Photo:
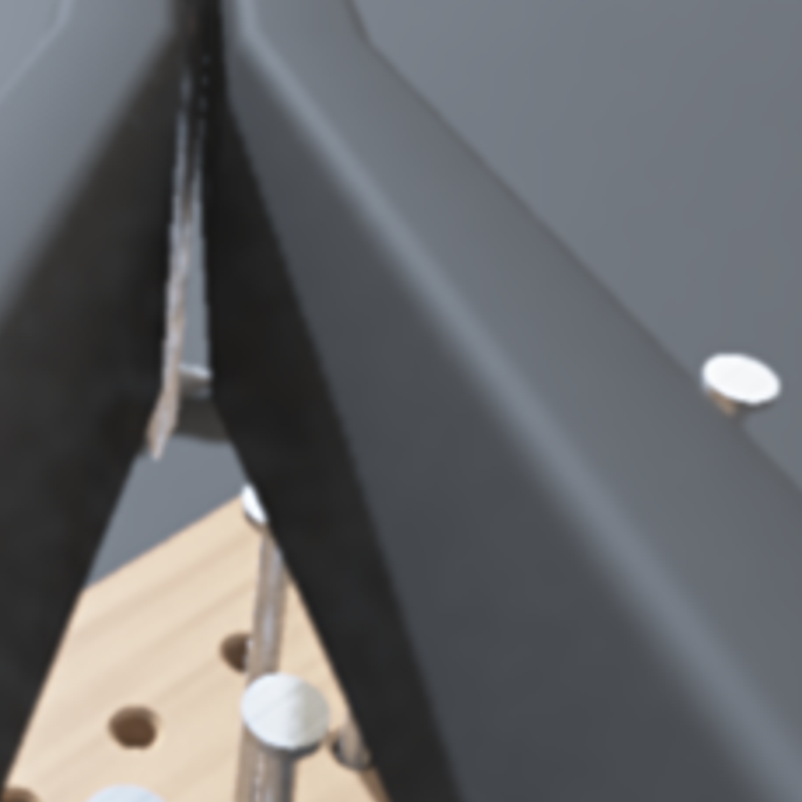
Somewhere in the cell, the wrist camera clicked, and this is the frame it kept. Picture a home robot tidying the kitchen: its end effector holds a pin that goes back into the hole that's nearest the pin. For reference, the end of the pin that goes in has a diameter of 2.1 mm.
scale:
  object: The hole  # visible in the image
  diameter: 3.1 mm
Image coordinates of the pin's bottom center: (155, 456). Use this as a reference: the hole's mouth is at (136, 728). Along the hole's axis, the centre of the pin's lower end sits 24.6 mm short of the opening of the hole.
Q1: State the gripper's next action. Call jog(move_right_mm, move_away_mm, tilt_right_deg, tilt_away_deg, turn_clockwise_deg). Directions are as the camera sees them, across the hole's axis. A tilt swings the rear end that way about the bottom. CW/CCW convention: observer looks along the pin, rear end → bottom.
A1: jog(0.0, 0.3, 0, -1, 0)
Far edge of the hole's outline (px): (137, 710)
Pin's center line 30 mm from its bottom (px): (188, 39)
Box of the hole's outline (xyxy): [113, 710, 158, 746]
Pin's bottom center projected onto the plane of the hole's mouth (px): (136, 731)
